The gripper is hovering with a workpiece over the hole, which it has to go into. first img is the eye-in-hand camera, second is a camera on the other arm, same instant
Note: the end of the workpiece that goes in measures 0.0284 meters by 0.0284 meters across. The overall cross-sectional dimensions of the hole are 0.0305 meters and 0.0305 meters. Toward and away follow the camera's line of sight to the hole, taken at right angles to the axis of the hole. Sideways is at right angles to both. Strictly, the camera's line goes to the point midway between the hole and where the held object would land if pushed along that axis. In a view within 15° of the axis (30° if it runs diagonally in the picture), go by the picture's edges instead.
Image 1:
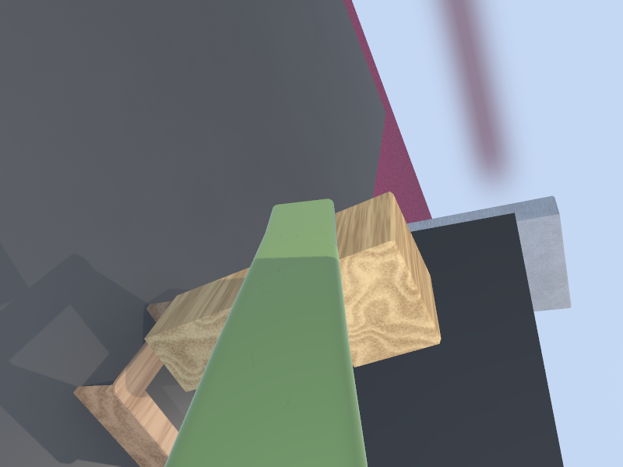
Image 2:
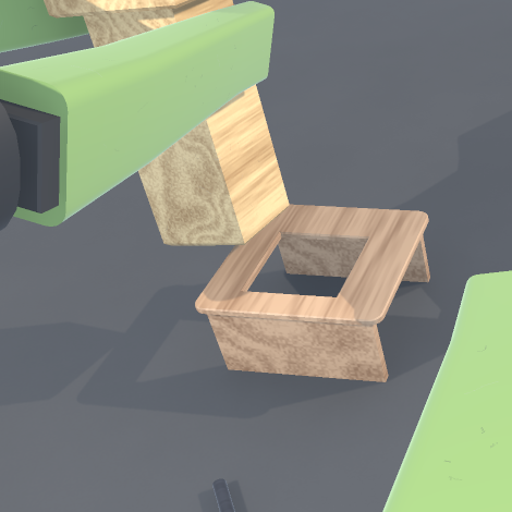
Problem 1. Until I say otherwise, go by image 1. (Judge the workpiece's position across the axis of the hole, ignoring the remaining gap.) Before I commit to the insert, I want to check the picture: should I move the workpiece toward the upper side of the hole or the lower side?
Move it toward the lower side in the picture.
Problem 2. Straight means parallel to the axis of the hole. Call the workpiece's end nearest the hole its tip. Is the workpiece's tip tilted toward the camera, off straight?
Yes.
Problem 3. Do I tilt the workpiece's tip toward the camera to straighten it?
No.
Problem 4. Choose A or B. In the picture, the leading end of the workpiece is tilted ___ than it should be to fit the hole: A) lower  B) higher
A
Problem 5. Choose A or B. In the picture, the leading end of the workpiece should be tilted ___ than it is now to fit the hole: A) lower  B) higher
B
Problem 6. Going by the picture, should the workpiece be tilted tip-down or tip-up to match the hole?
tip-up
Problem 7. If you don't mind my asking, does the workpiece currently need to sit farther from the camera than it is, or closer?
farther
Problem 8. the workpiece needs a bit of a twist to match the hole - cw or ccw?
ccw
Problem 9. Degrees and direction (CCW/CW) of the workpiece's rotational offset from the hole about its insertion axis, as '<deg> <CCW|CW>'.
4 CW
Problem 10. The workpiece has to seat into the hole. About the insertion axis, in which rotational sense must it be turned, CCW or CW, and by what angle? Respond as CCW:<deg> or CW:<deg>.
CCW:4
